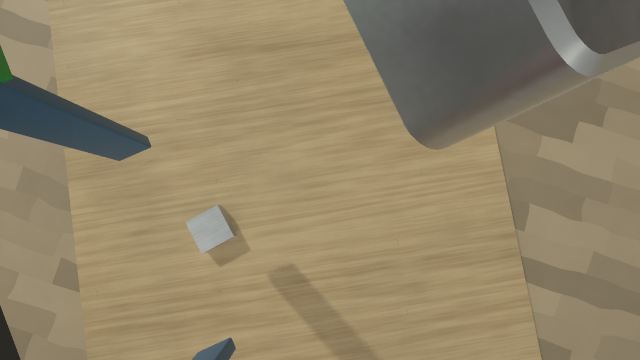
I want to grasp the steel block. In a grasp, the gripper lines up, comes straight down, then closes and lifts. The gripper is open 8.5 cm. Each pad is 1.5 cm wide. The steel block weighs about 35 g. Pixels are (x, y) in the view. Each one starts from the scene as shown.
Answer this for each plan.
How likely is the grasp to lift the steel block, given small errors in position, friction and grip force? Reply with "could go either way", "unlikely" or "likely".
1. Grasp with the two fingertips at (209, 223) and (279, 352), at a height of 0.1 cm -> unlikely
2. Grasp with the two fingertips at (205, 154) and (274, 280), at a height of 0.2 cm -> could go either way
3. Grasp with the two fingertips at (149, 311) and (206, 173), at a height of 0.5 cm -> unlikely
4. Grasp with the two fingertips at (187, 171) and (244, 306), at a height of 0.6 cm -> likely
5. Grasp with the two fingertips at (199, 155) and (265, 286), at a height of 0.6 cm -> likely
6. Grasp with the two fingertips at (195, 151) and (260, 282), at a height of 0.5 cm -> likely
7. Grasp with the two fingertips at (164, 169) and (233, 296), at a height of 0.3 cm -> likely
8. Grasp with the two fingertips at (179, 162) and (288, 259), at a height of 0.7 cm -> unlikely
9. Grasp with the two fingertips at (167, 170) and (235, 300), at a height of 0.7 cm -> likely
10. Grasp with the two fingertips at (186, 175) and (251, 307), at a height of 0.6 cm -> likely
